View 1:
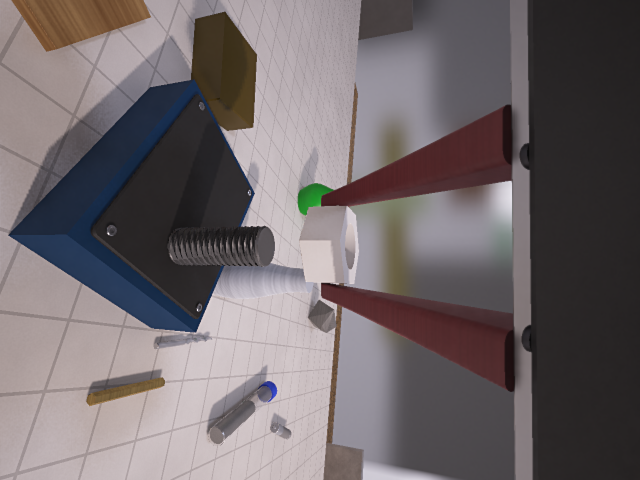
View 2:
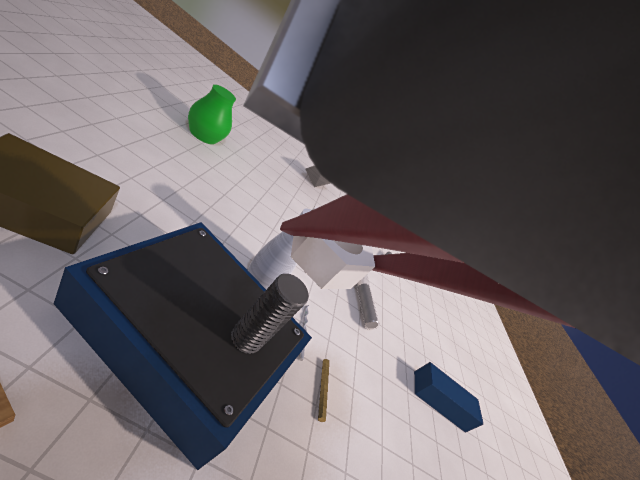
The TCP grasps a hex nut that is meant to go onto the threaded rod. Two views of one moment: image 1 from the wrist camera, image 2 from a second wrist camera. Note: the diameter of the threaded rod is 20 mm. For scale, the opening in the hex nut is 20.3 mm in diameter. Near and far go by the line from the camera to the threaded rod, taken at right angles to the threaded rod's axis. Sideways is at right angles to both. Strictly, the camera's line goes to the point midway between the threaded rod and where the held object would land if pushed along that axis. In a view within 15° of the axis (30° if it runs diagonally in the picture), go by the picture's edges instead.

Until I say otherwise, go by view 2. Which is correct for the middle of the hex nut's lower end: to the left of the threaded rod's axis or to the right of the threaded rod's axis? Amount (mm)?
0.5 mm right
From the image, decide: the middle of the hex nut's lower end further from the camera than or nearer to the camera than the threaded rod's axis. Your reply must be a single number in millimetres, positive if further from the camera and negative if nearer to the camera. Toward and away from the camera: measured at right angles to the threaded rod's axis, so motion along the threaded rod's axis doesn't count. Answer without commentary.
-0.9
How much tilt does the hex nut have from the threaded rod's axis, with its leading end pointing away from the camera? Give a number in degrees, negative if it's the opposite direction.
1
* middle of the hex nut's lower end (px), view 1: [313, 246]
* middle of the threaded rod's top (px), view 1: [266, 246]
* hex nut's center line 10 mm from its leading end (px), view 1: [335, 246]
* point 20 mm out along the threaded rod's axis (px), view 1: [306, 246]
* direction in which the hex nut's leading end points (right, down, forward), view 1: [-0.95, 0.01, 0.31]
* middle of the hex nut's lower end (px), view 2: [321, 259]
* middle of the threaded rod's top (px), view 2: [293, 288]
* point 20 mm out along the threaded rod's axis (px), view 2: [316, 263]
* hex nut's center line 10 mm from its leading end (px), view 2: [334, 246]
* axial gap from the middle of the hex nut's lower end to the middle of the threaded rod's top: 23.8 mm
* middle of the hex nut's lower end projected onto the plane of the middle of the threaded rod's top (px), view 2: [293, 289]
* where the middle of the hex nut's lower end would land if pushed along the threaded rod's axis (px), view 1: [265, 246]
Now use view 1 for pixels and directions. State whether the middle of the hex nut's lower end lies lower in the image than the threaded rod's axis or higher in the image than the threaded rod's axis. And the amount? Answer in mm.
0.0 mm
